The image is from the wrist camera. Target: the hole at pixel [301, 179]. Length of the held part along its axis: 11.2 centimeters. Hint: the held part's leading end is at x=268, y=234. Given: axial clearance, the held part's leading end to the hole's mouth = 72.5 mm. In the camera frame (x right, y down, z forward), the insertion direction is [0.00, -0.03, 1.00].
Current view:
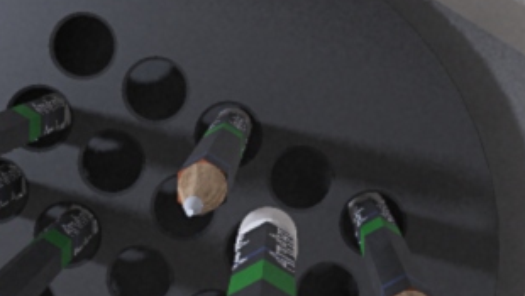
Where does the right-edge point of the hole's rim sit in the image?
x=331, y=179
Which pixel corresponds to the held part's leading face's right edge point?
x=290, y=234
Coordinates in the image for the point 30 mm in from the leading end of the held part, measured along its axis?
x=263, y=284
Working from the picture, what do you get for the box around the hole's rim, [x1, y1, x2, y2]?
[270, 149, 331, 209]
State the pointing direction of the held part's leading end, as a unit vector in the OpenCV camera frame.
[0.00, -0.03, 1.00]
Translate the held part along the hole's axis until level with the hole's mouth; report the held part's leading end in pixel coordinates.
x=274, y=166
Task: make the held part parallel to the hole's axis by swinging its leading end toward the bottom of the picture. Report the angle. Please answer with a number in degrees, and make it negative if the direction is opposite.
0
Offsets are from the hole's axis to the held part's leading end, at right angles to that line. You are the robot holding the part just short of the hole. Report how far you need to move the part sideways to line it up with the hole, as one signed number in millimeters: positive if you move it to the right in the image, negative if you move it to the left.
+6.3 mm
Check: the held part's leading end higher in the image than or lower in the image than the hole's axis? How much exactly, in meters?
higher, 0.0030 m
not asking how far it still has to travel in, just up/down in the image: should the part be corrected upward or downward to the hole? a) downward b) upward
a
